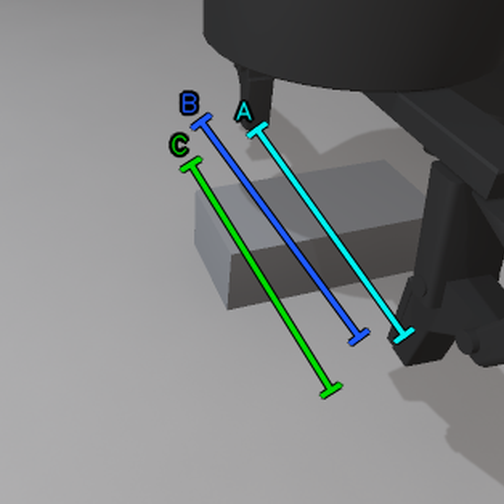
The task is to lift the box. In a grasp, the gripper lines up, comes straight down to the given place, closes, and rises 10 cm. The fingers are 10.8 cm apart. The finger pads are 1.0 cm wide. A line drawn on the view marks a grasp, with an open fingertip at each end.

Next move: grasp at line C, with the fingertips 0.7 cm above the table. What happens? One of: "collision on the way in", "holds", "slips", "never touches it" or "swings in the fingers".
holds
